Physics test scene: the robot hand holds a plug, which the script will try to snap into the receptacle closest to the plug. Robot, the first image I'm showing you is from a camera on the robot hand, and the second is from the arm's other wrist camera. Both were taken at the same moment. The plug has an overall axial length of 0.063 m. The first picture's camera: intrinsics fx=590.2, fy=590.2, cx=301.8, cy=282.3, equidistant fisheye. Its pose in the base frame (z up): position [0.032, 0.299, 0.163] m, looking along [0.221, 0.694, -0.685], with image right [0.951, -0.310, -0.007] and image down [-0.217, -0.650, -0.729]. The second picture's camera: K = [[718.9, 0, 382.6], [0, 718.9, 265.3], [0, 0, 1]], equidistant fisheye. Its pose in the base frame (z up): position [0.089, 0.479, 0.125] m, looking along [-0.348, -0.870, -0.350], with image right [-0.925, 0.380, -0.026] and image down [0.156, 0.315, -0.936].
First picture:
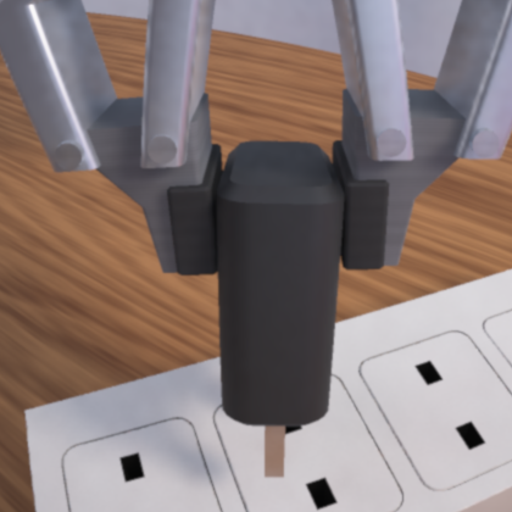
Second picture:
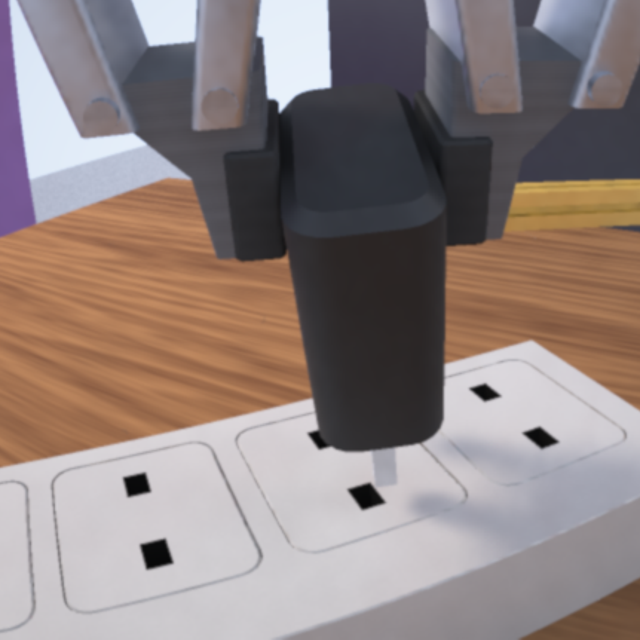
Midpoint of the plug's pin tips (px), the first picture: (273, 436)
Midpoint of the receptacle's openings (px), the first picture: (303, 455)
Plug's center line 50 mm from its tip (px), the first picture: (278, 228)
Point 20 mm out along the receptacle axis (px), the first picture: (303, 409)
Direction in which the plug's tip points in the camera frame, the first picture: [-0.04, 0.91, 0.42]
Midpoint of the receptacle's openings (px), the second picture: (343, 465)
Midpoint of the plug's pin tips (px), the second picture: (376, 428)
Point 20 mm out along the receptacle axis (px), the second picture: (337, 379)
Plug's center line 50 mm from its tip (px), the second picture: (358, 216)
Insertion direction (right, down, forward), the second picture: [0.03, 0.94, 0.35]
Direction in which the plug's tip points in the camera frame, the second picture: [0.05, 0.78, 0.63]
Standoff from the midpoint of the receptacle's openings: 9 mm
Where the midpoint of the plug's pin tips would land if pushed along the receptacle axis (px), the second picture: (378, 464)
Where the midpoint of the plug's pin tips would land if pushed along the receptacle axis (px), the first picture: (275, 455)

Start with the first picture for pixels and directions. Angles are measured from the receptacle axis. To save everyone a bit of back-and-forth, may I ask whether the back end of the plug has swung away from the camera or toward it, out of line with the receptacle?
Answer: Away

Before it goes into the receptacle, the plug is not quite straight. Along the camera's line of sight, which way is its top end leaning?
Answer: Away from the camera

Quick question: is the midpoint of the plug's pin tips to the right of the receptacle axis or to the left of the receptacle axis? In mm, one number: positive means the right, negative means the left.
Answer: -7

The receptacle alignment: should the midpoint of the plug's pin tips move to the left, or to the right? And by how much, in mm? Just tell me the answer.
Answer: Right, 7 mm

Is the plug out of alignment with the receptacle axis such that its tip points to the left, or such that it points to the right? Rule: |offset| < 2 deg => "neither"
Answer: Left

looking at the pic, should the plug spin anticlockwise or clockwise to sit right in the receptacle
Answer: anticlockwise

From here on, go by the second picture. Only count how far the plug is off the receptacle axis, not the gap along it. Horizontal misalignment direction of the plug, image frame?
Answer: right

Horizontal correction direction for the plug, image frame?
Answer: left
